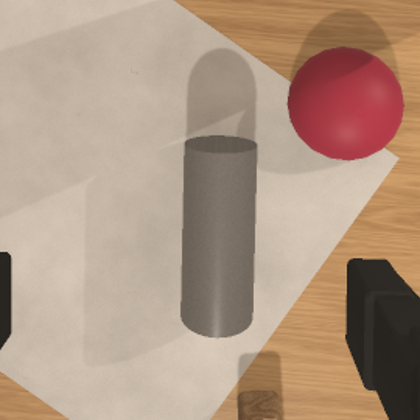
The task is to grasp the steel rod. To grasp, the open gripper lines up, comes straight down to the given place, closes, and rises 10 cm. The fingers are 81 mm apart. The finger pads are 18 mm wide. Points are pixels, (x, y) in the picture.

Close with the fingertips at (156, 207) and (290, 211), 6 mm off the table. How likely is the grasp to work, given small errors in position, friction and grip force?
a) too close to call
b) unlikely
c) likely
c
